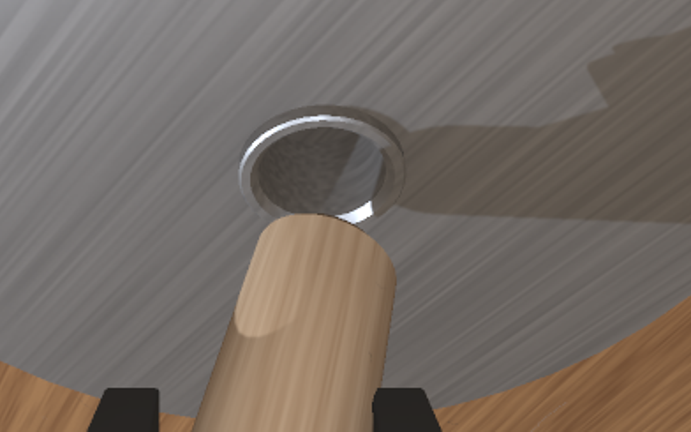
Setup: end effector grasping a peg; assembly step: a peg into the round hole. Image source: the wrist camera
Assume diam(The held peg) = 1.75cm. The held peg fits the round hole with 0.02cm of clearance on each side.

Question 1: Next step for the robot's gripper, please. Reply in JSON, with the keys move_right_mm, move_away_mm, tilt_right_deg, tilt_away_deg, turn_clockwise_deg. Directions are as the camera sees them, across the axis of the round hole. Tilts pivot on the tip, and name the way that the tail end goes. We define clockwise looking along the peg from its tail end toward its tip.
{"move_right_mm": 0.0, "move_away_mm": 0.0, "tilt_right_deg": 16, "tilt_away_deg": 3, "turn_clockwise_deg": 0}
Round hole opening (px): [322, 180]
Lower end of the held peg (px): [328, 252]
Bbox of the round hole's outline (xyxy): [257, 133, 386, 224]
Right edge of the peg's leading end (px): [382, 262]
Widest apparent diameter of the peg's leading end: 110 px
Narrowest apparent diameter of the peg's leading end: 71 px
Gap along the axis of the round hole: 11.3 mm
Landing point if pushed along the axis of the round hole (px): [322, 180]
